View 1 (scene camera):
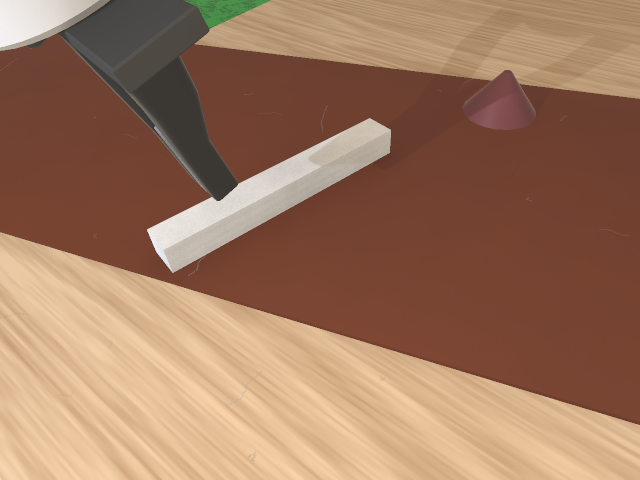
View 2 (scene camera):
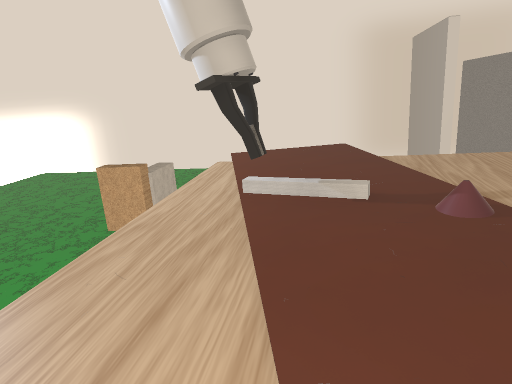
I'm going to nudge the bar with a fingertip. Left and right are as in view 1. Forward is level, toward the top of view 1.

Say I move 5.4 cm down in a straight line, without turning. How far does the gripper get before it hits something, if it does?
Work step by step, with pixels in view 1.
Path of the gripper's tip: (214, 180) to (238, 272)
Height above the table: 4.2 cm to -1.2 cm
After 2.7 cm, a finger hits the bar at (207, 227).
Answer: About 2.7 cm
